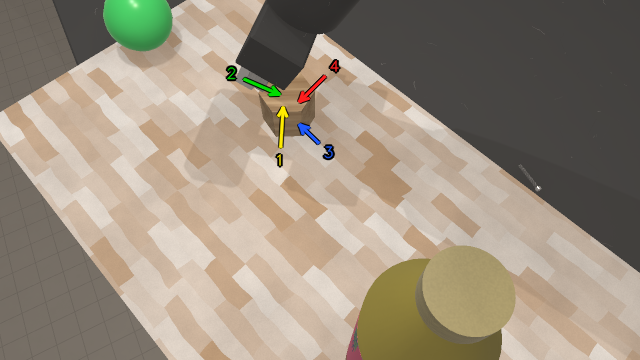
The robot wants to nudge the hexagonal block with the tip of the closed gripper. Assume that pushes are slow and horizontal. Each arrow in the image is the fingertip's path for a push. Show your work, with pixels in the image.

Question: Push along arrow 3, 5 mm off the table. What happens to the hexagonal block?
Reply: Center of mass: (287, 105)
Path: (318, 142) to (300, 125)
The line of the push goes through the center of mass.
That leaves almost no lever to turn it.
Answer: It slides along with almost no turn.
